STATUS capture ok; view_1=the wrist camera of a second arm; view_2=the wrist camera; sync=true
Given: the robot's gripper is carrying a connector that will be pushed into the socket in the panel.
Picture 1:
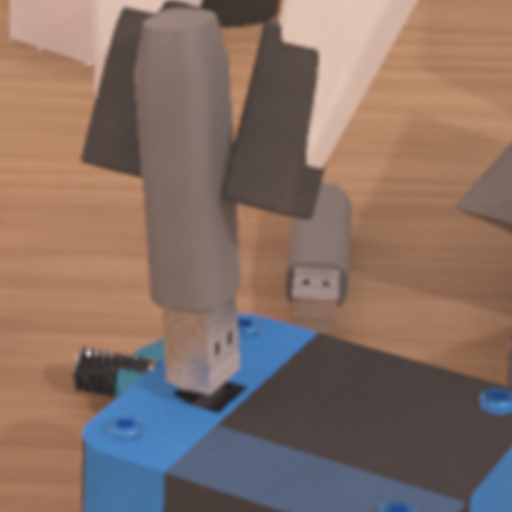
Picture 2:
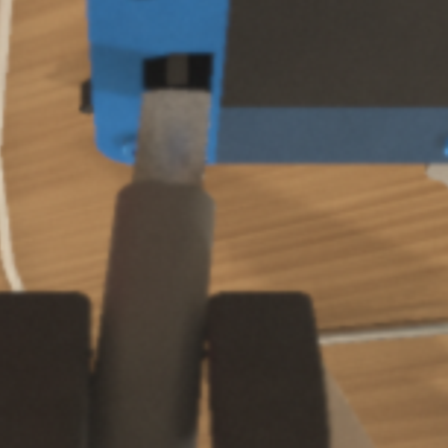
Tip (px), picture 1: (201, 377)
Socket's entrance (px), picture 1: (208, 392)
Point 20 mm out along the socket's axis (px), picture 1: (213, 257)
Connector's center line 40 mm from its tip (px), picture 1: (183, 90)
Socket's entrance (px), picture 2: (177, 74)
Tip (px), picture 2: (176, 107)
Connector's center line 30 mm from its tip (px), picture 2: (148, 376)
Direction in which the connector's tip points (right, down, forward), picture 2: [0.10, -0.79, 0.60]
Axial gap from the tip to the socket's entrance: 3.1 mm
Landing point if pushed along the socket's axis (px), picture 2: (176, 83)
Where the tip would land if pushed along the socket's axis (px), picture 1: (200, 398)
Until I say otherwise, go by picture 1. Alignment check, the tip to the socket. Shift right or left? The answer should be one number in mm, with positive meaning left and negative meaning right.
-1.0
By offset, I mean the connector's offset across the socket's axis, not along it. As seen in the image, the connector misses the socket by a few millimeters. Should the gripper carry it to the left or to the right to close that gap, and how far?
To the right, 1.0 mm
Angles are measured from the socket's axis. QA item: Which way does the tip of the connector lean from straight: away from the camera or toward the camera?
The tip leans 3° toward the camera.
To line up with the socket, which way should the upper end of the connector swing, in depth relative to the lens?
Toward the lens
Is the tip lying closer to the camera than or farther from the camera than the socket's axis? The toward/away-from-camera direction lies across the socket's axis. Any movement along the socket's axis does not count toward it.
Closer
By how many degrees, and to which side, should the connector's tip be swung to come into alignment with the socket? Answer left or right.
5 degrees, left
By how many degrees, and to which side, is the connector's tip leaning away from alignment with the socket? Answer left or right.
5 degrees, right
